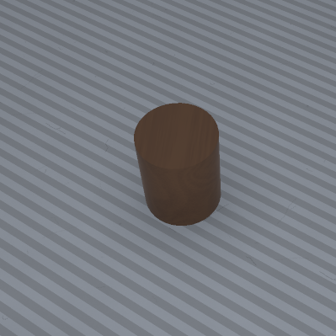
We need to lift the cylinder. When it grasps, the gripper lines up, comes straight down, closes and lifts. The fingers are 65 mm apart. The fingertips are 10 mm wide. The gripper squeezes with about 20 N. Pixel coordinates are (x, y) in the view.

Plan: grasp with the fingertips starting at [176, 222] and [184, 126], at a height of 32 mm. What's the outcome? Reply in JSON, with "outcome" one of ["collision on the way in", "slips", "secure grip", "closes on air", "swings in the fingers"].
{"outcome": "secure grip"}
